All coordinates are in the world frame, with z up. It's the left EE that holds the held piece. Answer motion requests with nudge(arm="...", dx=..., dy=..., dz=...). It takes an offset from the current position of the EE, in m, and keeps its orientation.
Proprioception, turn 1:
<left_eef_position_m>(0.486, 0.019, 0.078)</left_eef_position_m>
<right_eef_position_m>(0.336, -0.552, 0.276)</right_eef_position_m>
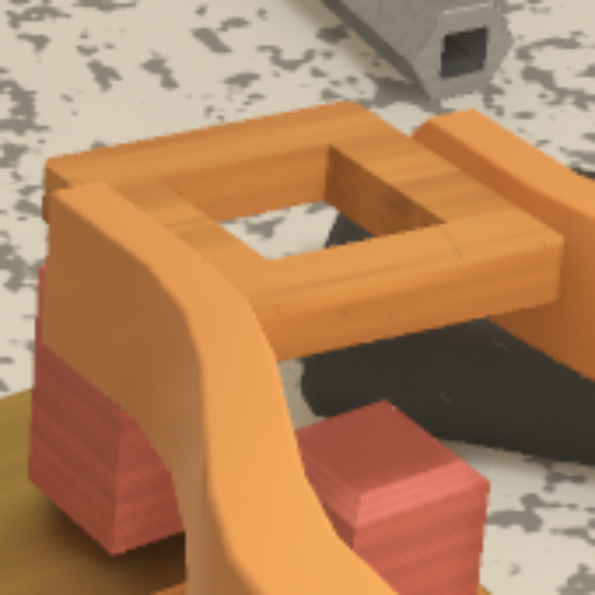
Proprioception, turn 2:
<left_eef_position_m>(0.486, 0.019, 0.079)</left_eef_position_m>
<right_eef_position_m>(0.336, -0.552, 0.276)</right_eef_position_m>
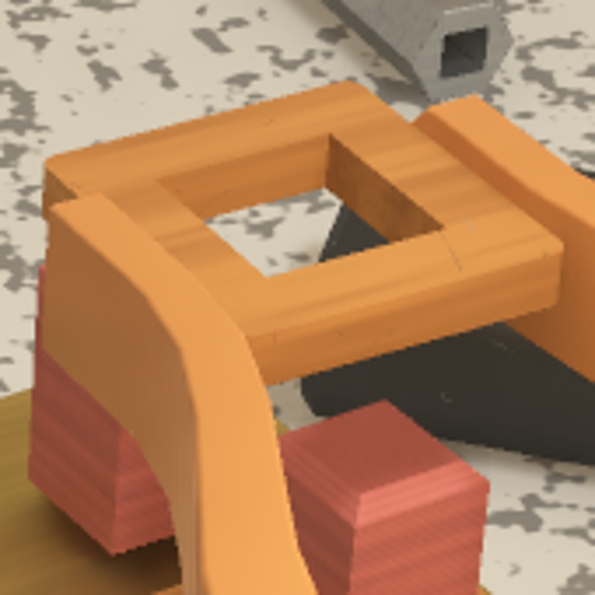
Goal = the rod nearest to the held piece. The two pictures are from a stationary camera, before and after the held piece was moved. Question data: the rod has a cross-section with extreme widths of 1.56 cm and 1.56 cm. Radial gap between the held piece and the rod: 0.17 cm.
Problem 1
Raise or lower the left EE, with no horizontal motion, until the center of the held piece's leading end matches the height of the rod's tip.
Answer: nudge(arm="left", dx=0.000, dy=0.000, dz=-0.021)

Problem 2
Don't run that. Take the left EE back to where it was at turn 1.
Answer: nudge(arm="left", dx=0.000, dy=0.000, dz=-0.001)

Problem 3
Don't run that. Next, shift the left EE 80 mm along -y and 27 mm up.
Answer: nudge(arm="left", dx=0.000, dy=-0.080, dz=0.027)
